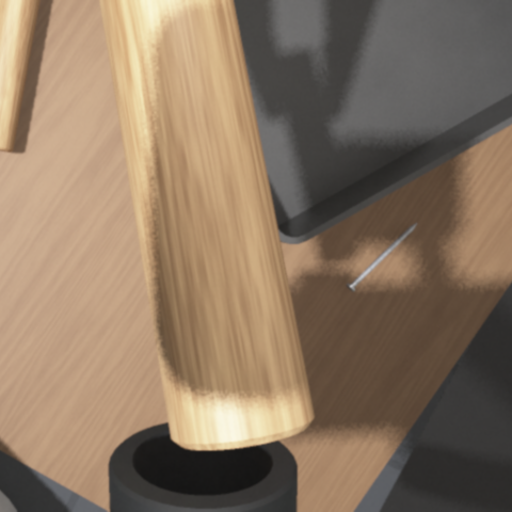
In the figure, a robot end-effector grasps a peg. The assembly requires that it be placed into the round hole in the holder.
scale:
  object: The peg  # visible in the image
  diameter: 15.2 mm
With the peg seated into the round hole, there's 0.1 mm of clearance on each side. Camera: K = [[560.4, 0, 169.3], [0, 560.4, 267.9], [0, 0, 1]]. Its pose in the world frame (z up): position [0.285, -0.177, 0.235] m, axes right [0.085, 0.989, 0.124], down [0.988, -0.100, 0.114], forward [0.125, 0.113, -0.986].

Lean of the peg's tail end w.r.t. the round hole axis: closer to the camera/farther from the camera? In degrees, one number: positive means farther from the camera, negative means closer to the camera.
15

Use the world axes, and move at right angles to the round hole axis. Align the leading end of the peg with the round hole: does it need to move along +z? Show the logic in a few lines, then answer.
Move right ≈ -4.4 mm, along [0.07, 0.97, 0.22]
Move farther from the camera ≈ 1.6 mm, along [-0.02, 0.22, -0.98]
z: -4.4 × 0.22 + 1.6 × -0.98 = -2.5 mm
So: No

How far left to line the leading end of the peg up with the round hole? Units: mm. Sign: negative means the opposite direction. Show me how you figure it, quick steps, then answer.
Tip at (243, 433), round hole at (202, 457)
Gap along the axis ≈ 3.6 mm
Pushed straight in, it lands at (243, 465)
Its miss has a component of 41.1 px right
Scale that way ≈ 9.26 px/mm
Offset = 41.1 / 9.26 = 4.4 mm
So: 4.4

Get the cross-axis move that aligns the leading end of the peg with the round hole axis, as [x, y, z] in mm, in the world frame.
[-0.4, -4.0, -2.5]

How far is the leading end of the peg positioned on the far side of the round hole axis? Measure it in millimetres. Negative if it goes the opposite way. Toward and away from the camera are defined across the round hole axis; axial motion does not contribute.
-1.6

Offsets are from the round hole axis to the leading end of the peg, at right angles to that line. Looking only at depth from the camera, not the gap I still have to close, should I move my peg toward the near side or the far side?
Toward the far side.

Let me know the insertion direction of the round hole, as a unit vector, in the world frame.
[1.00, -0.07, -0.04]

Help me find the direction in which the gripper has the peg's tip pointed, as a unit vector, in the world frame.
[0.97, 0.05, 0.25]

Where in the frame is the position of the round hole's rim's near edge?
(199, 495)

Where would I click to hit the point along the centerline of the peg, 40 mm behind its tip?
(179, 78)

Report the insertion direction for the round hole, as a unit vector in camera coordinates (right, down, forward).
[0.01, 0.99, 0.15]

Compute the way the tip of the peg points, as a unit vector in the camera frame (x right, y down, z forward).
[0.17, 0.98, -0.12]

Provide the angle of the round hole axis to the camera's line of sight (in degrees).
63 deg
